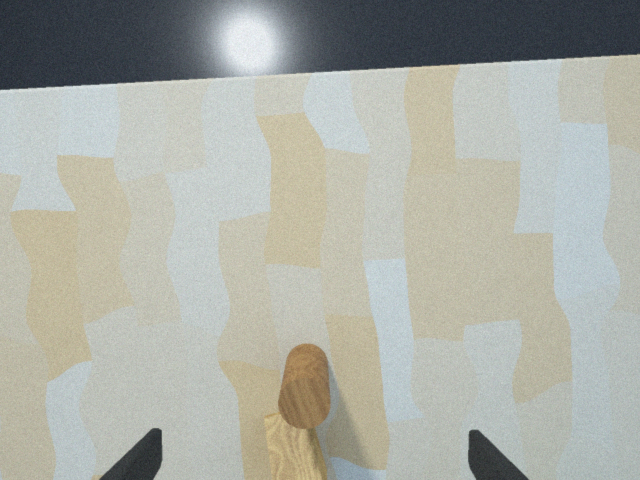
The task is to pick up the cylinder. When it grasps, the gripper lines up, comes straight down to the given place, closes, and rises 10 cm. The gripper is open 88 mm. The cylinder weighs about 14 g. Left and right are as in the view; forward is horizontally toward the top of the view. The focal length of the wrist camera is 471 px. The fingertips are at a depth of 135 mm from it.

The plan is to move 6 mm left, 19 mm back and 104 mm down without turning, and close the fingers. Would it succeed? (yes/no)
yes
